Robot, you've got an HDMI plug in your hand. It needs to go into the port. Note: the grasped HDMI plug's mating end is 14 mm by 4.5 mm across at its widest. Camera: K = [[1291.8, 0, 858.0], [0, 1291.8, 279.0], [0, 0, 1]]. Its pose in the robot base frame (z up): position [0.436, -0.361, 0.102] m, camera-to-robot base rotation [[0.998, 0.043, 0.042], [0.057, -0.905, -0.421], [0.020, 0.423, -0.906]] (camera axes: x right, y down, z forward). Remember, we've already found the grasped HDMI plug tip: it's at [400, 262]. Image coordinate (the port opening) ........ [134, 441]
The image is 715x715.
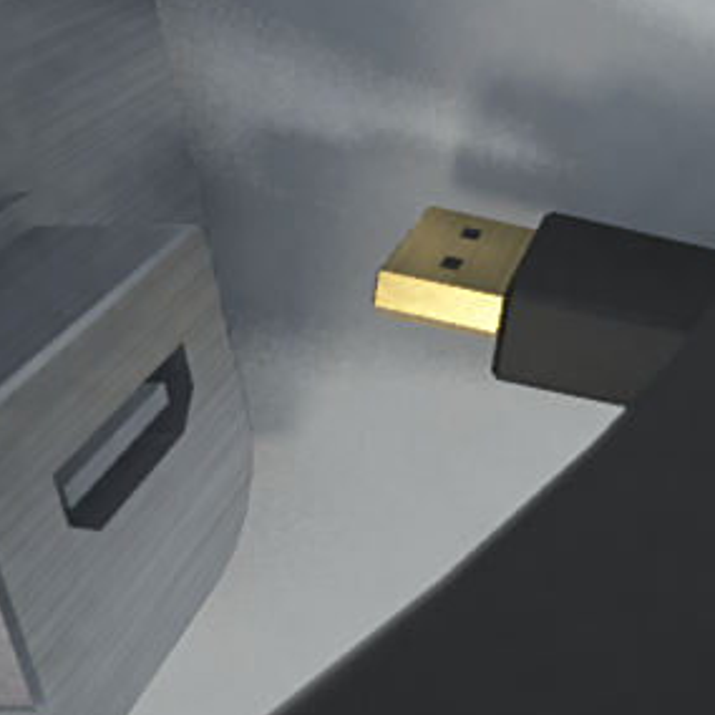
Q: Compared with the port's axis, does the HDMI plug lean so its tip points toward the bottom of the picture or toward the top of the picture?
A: Up
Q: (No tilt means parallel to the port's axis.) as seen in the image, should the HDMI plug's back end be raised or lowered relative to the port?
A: it should be raised.
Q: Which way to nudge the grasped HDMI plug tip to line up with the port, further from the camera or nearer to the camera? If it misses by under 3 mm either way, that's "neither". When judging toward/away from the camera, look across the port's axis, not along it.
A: Nearer
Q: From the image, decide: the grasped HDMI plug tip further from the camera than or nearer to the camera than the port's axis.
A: Further
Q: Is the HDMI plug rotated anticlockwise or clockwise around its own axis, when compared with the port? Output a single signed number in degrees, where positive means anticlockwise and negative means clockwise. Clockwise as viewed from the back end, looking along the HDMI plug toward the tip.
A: -3
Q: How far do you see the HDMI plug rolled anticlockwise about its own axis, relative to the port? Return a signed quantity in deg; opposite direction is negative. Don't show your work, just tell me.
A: -3
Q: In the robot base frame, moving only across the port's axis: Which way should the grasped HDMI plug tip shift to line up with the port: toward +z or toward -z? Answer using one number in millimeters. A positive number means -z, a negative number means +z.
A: -26.1
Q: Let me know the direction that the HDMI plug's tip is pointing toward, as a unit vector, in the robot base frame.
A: [-0.98, 0.21, 0.01]
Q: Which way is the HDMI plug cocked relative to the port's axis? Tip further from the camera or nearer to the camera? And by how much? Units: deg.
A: 8 deg nearer
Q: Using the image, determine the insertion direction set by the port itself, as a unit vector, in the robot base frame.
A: [-1.00, -0.06, 0.00]
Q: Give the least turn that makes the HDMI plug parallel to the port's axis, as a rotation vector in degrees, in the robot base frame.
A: [0, -1, 15]
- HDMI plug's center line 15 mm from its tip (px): [597, 306]
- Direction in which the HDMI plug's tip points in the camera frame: [-0.96, -0.23, -0.14]
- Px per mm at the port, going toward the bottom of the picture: 17.7
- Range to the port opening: 8.5 cm
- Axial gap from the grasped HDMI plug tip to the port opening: 7.1 mm
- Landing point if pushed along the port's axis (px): [305, 263]
